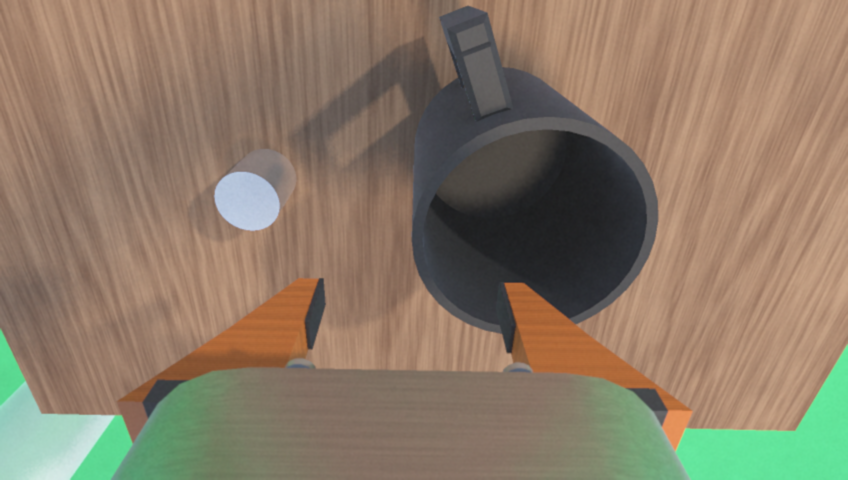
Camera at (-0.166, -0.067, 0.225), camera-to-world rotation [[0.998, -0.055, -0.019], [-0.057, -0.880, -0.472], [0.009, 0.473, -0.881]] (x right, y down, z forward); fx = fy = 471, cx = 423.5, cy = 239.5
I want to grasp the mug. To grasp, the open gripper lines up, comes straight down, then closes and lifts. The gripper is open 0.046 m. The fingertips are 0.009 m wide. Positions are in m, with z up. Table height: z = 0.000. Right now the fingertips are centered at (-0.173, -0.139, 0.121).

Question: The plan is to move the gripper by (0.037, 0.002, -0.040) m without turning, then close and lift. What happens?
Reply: A finger hits the mug on the way in.

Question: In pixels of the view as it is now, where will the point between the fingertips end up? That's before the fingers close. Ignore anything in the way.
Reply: (523, 215)

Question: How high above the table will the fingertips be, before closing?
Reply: 0.081 m

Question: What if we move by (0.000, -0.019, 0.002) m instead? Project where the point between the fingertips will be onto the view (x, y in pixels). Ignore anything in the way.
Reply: (416, 352)

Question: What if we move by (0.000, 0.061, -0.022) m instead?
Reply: (395, 40)
